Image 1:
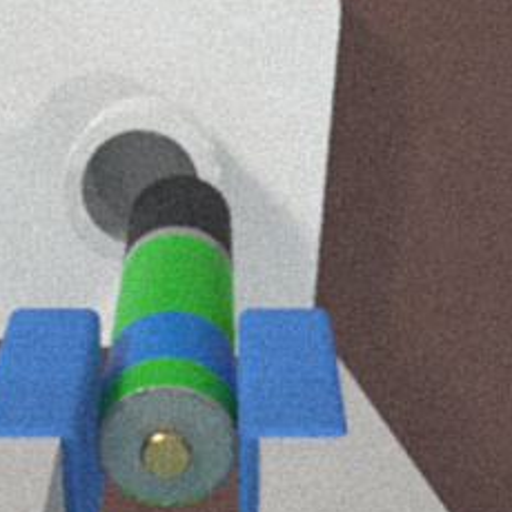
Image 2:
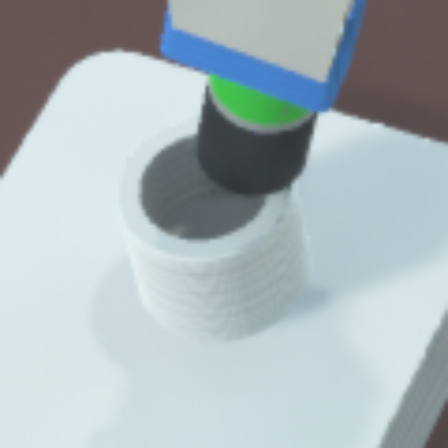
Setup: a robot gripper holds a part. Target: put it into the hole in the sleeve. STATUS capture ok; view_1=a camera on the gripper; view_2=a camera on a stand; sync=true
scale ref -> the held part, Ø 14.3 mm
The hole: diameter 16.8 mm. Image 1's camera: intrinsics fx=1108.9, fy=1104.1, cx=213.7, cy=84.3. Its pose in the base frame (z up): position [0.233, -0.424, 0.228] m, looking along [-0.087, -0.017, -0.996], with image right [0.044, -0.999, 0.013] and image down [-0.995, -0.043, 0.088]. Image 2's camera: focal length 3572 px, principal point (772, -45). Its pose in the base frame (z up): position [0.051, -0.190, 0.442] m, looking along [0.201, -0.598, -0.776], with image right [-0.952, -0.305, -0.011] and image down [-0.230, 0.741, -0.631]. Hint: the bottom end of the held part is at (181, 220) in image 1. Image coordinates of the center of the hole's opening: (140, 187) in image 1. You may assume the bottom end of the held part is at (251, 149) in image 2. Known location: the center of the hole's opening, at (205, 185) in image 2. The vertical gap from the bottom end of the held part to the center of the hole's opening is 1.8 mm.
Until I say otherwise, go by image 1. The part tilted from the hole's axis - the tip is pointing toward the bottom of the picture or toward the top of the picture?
Up
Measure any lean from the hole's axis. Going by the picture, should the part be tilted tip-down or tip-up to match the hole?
tip-down
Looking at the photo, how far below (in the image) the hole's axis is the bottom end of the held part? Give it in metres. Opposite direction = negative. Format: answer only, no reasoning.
0.0043
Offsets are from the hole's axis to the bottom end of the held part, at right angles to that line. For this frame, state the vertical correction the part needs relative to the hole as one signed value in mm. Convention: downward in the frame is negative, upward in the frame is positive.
+4.3 mm
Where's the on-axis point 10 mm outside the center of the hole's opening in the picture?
(136, 201)
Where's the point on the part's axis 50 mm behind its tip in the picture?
(166, 448)
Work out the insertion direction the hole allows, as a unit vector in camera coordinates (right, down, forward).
[-0.01, -0.09, 1.00]
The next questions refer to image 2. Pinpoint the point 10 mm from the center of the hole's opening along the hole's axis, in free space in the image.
(194, 139)
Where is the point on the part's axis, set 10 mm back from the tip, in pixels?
(260, 108)
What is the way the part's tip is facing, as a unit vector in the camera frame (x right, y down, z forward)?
[-0.23, 0.55, 0.80]
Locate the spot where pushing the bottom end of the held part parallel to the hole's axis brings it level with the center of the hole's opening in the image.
(253, 157)
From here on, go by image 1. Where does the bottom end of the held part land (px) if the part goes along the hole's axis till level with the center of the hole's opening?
(181, 217)
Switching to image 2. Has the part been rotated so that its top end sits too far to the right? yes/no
yes
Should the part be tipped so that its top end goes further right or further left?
left
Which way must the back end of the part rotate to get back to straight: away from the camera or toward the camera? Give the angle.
Away from the camera, 8°
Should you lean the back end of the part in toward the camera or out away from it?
away
